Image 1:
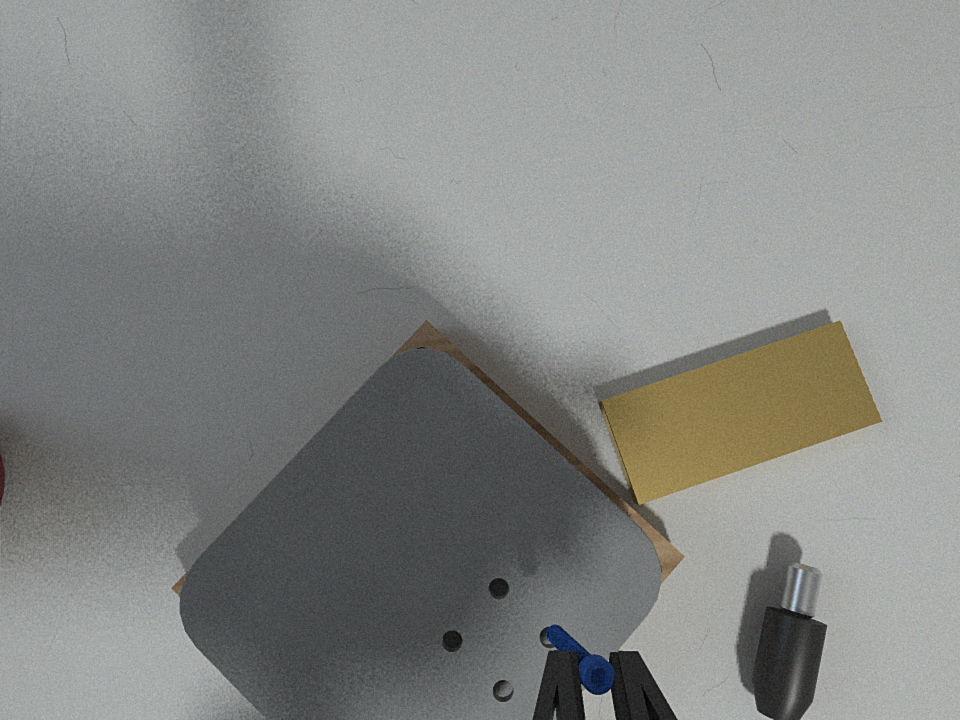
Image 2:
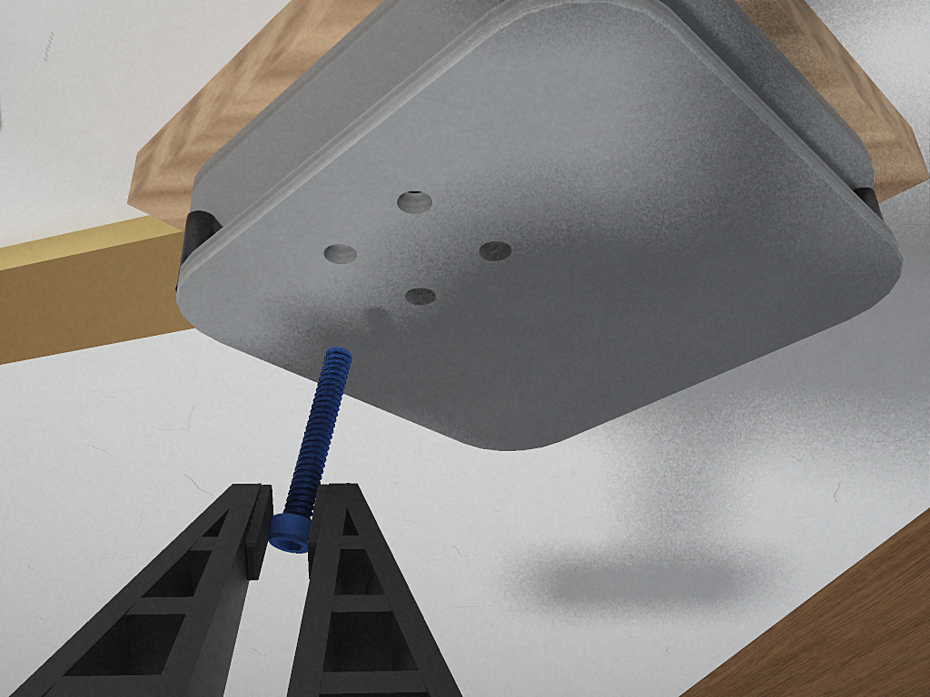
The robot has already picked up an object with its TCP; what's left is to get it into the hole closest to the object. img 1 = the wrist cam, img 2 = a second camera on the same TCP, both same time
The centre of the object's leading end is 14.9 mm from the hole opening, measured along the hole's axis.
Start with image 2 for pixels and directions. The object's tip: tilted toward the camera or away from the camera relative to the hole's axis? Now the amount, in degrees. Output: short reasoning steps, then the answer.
If it were straight, the object would be seen about 59° from end-on
It's seen about 59° from end-on
Its tail end leans 59 - 59 = 0°
Final answer: 0 deg

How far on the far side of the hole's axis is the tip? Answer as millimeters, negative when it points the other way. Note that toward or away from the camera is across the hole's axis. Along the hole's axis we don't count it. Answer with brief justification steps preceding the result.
Image 2: tip at (339, 353), hole at (340, 254)
Image 1: tip at (554, 633), hole at (549, 637)
Let g be the gap along the axis, d the offset away from image 2's camera, and s the offset to the right in image 2
s ≈ 0.6 mm
In image 2 it looks 14.5 mm out along the axis: 0.8 g + 0.6 d = 14.5
In image 1 it looks -0.4 mm out along the axis: 0.24 g - 0.88 d - 0.41 s = -0.4
Solving: g = 14.9 mm, d = 4.2 mm
Final answer: 4.2

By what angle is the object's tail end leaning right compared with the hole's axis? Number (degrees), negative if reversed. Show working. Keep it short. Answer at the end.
Tip at (339, 353)
20 mm back along its center line: (307, 476)
If it were straight, that would be at (333, 480)
The difference has a component of 26.2 px left
At about 7.47 px/mm, that's 26.2 / 7.47 = 3.5 mm
Its tail end leans asin(3.5 / 20) = 10° that way, so its tip points right
Final answer: -10

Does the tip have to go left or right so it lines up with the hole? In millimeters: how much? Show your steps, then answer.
Tip at (339, 353), hole at (340, 254)
Gap along the axis ≈ 14.9 mm
Pushed straight in, it lands at (343, 271)
Its miss has a component of 4.1 px right
Scale that way ≈ 6.62 px/mm
Offset = 4.1 / 6.62 = 0.6 mm
Final answer: 0.6 mm left

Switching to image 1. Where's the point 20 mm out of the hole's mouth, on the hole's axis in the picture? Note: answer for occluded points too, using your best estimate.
(558, 660)

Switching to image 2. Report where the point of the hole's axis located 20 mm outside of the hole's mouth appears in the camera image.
(334, 369)

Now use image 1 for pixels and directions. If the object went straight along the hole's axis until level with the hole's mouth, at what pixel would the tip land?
(548, 618)
